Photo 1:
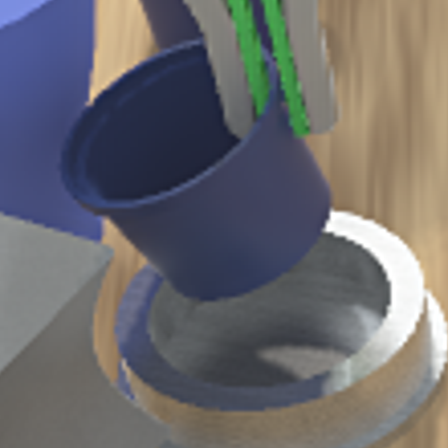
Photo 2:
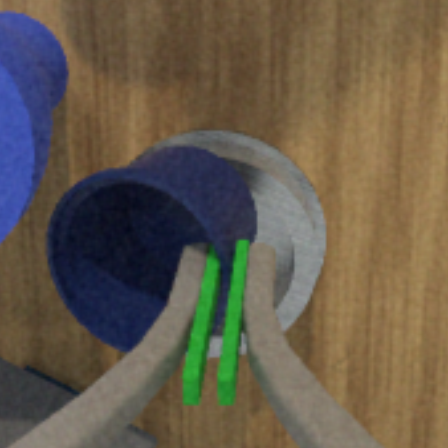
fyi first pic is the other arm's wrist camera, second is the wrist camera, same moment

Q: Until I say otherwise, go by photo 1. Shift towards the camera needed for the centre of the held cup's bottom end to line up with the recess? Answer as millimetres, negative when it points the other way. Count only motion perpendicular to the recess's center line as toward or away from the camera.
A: 11.7

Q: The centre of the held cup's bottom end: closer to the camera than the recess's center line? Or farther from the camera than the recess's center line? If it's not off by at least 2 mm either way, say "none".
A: farther

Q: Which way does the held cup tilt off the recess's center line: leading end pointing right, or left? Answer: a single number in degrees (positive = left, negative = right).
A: -17
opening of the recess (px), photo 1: (270, 304)
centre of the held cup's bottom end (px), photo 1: (247, 230)
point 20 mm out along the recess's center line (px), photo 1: (240, 187)
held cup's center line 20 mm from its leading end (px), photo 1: (171, 124)
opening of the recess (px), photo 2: (208, 260)
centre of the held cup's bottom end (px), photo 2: (190, 212)
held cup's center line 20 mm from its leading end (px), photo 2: (137, 265)
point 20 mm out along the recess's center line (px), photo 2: (196, 316)
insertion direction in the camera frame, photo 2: [0.00, -0.23, 0.97]
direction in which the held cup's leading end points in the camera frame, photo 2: [0.29, -0.25, 0.92]
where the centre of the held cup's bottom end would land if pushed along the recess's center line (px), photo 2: (193, 204)
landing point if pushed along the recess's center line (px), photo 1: (253, 252)

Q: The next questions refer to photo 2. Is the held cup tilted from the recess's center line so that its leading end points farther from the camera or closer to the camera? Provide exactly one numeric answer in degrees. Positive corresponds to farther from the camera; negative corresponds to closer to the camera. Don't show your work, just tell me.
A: -6
